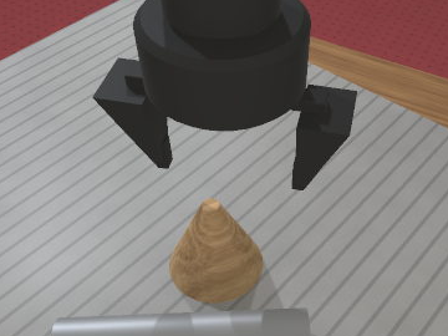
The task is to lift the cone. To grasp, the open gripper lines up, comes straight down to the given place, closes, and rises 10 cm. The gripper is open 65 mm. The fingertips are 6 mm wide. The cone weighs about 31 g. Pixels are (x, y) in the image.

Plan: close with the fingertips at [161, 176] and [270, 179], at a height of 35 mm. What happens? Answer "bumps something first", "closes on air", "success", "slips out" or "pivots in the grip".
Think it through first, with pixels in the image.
Way in: clear.
Between the pads: nothing. They close 22 mm to the side of it.
Answer: closes on air
